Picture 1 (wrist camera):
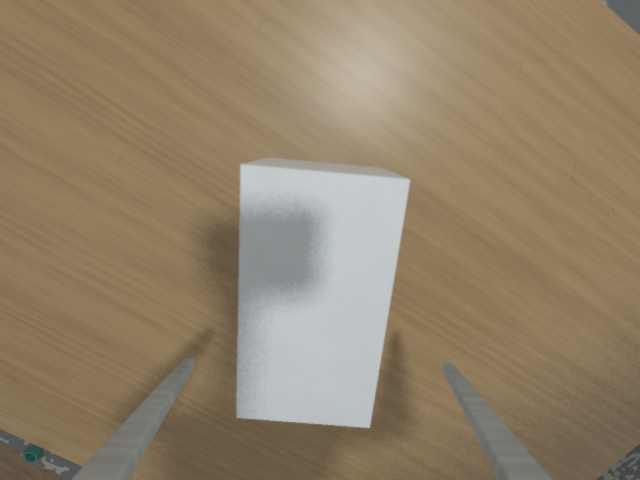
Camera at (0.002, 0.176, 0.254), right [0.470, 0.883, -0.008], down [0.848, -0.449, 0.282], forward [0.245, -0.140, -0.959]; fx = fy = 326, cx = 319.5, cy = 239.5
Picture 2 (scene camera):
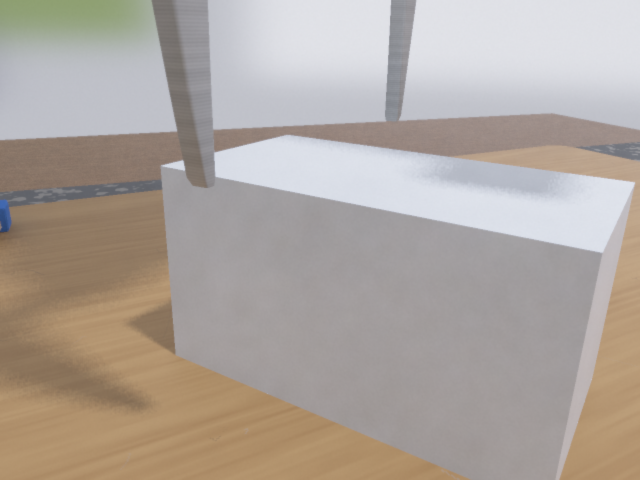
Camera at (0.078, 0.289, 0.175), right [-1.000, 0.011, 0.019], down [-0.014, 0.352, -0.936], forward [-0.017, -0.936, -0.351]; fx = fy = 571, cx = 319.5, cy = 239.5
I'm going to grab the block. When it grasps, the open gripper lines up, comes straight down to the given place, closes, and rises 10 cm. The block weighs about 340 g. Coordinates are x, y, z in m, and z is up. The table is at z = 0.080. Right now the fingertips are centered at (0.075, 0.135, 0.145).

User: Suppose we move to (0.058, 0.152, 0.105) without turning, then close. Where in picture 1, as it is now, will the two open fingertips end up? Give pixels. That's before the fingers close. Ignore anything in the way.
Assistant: (234, 270) and (434, 274)

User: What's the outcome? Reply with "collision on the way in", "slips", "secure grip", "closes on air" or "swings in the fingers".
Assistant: secure grip

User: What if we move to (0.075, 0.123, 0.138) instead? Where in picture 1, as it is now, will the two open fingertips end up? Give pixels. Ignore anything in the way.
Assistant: (176, 363) and (409, 368)

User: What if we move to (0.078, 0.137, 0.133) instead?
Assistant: (211, 348) and (438, 352)

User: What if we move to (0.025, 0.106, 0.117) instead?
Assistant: (102, 262) and (318, 266)

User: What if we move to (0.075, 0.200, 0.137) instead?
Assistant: (339, 282) and (591, 287)
